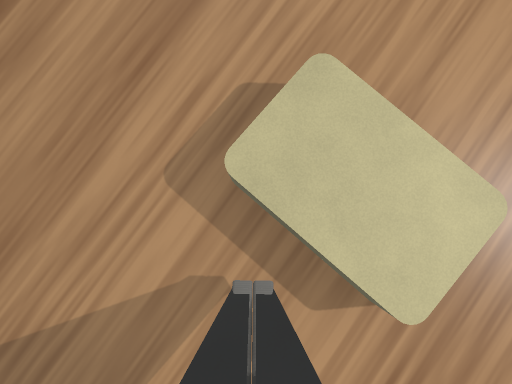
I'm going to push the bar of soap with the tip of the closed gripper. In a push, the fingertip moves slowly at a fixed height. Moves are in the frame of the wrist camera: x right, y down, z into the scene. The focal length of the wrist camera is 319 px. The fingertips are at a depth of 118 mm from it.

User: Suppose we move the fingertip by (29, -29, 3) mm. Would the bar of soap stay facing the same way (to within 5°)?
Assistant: Yes.

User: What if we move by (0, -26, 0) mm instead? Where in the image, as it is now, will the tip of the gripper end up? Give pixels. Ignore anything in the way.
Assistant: (252, 216)

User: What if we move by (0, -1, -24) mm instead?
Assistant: (252, 308)

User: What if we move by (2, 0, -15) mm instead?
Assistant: (258, 302)
